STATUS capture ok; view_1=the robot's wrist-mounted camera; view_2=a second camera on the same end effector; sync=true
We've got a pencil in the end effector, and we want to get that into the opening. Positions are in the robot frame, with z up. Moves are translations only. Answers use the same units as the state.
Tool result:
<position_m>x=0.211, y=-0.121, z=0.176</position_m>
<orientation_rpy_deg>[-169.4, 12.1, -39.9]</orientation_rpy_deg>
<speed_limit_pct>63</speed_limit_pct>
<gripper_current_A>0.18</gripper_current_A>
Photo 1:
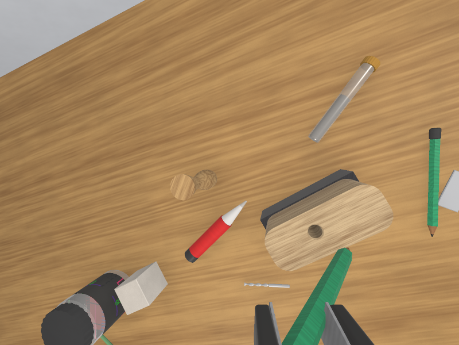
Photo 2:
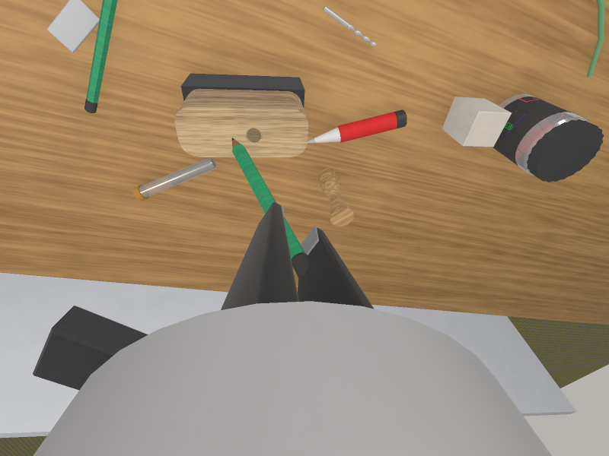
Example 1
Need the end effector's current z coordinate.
0.176 m
